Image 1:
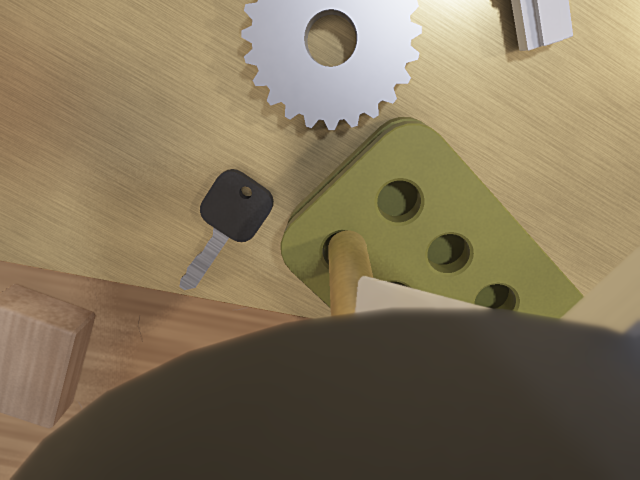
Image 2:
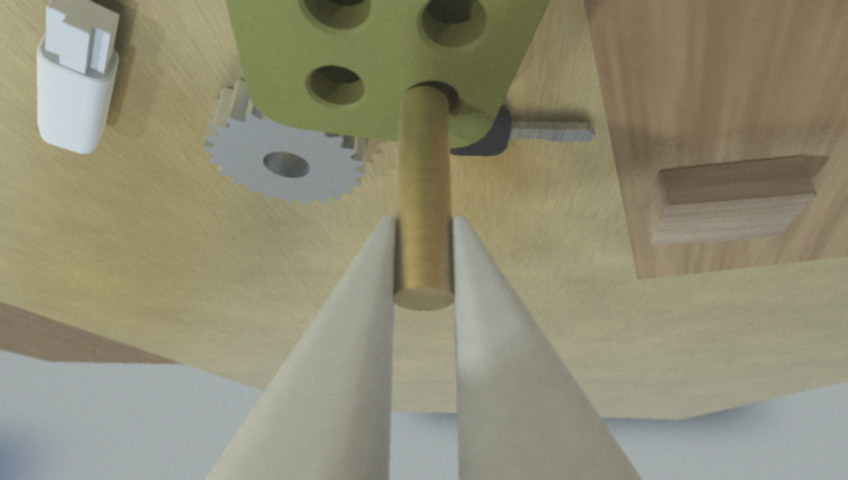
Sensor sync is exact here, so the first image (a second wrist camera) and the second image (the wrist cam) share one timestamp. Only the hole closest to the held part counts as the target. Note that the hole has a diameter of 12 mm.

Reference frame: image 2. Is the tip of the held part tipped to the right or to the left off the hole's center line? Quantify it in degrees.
left, 2.0°

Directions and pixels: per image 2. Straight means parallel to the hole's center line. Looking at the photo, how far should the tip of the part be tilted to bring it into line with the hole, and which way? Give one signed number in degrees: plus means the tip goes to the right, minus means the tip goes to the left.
2.0°

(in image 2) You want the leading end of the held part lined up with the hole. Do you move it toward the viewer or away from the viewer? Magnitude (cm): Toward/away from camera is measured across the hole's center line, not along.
0.0 cm

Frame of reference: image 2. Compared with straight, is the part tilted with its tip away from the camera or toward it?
It's tilted with its tip away from the camera.
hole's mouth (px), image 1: (343, 252)
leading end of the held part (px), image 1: (347, 248)
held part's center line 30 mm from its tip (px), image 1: (354, 303)
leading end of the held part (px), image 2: (424, 104)
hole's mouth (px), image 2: (432, 102)
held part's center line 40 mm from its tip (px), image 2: (424, 264)
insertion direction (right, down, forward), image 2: [0.04, -0.90, 0.43]
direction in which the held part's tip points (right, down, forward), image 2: [0.00, -0.87, 0.50]
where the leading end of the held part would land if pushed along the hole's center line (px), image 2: (424, 102)
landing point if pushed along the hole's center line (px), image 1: (347, 247)

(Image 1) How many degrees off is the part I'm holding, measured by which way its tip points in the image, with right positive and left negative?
-2.4°

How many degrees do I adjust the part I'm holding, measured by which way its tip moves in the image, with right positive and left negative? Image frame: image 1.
2.4°
